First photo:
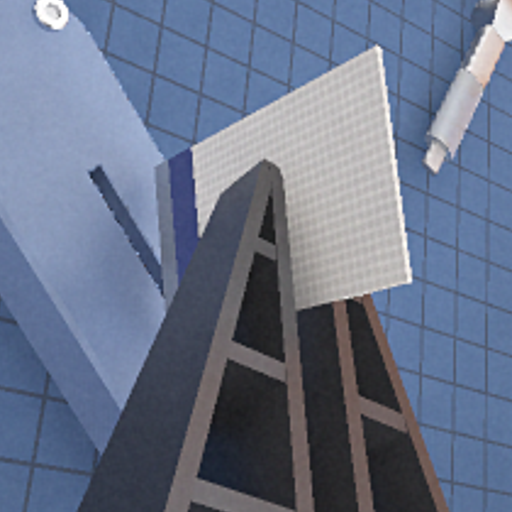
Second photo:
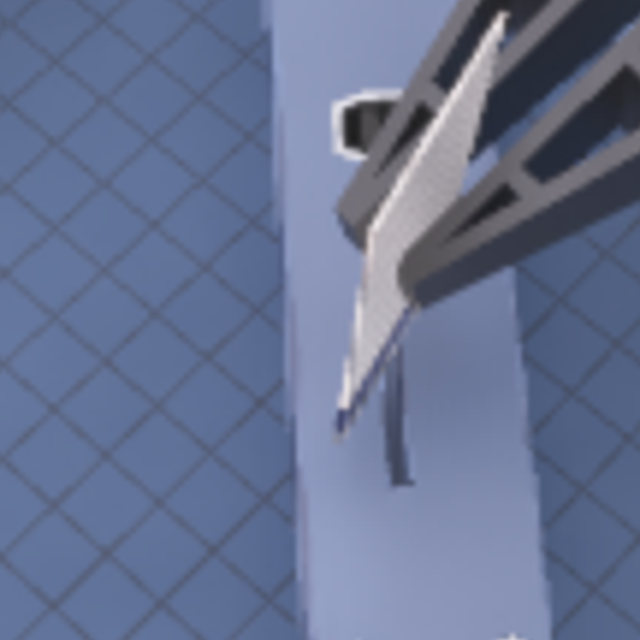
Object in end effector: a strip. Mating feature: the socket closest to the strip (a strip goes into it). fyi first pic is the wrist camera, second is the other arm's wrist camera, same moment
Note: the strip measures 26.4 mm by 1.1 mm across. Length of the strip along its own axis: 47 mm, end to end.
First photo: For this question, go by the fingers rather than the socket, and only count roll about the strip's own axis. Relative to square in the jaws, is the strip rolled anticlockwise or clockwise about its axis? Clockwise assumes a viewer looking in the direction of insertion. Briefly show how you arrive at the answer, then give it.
Across its tip, its midline runs from (157, 167) to (170, 342)
Square in the fingers, that would run from (183, 176) to (142, 337)
So it's rolled about 21° anticlockwise
Answer: Anticlockwise
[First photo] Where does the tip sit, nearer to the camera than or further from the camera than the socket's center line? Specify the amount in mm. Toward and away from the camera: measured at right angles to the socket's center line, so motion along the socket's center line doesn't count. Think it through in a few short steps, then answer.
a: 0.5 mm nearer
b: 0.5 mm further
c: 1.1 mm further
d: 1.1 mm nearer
The first photo: tip at (163, 253), socket at (144, 249)
The second photo: tip at (386, 358), socket at (392, 381)
Let g be the gap along the axis, d the offset away from the first photo's camera, and s the offset downward in the first photo
s ≈ 1.7 mm
In the first photo it looks 2.4 mm out along the axis: 0.54 g + 0.84 d - 0.01 s = 2.4
In the second photo it looks -1.3 mm across the axis (right is positive): -0.99 d - 0.11 s = -1.3
Solving: g = 2.7 mm, d = 1.1 mm
Answer: c
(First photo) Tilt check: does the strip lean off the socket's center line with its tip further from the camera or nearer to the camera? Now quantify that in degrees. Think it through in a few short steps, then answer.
If it were straight, the strip would be seen about 34° from end-on
It's seen about 34° from end-on
Its rear end leans 34 - 34 = 0°
Answer: 0 degrees
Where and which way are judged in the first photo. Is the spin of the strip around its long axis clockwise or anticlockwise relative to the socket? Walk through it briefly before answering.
Across its tip, its midline runs from (157, 167) to (170, 342)
Matched to the socket, that would run from (117, 176) to (209, 328)
So it's rolled about 32° clockwise
Answer: Clockwise
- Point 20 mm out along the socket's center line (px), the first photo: (220, 217)
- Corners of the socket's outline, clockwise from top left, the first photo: (89, 172), (101, 164), (197, 324), (186, 332)
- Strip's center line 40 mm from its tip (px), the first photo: (347, 179)
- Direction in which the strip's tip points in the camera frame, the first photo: [-0.59, 0.22, 0.78]
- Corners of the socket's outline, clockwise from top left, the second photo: (374, 283), (393, 282), (411, 484), (390, 485)
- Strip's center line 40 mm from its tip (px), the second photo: (429, 167)
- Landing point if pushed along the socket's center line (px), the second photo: (384, 368)
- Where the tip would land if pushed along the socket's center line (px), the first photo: (154, 257)
